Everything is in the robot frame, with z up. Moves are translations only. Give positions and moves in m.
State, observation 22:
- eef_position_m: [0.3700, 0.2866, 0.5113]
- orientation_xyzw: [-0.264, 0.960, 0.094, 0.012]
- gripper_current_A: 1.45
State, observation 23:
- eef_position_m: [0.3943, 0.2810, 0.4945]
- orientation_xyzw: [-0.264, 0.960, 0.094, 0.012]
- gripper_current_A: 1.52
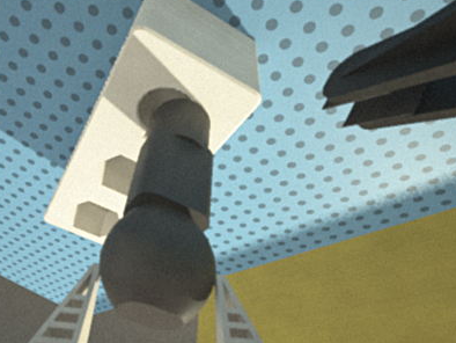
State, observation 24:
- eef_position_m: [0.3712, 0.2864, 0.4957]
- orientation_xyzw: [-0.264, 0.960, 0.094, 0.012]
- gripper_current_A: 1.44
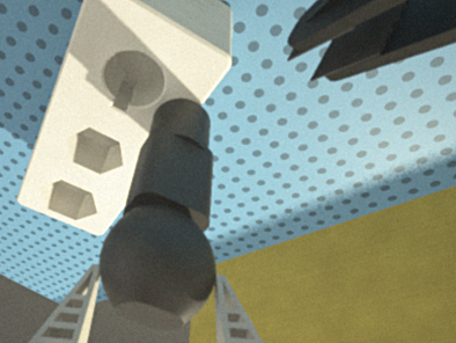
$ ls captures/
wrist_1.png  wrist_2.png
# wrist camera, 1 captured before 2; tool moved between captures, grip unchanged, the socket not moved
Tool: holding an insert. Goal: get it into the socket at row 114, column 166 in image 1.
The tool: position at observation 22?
[0.3700, 0.2866, 0.5113]
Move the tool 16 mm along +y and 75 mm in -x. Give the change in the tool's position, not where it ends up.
[-0.0750, 0.0160, 0.0000]
